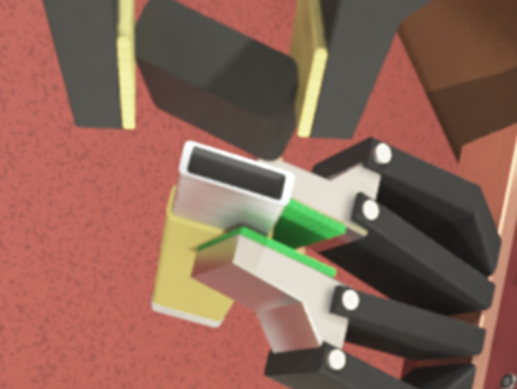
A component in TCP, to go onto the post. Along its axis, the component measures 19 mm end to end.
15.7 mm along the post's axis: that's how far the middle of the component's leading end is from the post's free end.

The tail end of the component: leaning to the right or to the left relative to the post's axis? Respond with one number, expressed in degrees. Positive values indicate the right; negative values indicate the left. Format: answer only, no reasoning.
-11.1
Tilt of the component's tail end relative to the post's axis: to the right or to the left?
Left
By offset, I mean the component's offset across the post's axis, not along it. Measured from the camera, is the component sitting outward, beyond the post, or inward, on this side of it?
Outward
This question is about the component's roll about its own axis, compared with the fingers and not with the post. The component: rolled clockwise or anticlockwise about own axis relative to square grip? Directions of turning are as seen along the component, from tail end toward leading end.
Clockwise
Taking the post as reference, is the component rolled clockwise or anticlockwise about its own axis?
Clockwise
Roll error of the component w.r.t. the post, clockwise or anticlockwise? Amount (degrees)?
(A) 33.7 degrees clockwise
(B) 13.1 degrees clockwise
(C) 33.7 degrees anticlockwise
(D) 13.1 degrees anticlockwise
B
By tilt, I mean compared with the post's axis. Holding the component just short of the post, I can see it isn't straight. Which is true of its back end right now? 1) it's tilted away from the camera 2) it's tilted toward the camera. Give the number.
2
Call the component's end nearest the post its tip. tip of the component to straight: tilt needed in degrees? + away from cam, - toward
-7.9°
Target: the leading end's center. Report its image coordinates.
(224, 109)
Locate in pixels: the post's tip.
(237, 173)
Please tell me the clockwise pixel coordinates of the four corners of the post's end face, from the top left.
(186, 140), (295, 174), (287, 205), (178, 172)
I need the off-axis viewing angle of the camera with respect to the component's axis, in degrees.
23.9 degrees
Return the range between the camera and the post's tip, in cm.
16.0 cm
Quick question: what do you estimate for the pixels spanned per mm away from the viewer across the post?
4.6
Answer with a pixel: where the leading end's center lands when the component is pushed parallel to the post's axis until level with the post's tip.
(213, 147)
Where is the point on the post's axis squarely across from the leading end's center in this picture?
(250, 138)
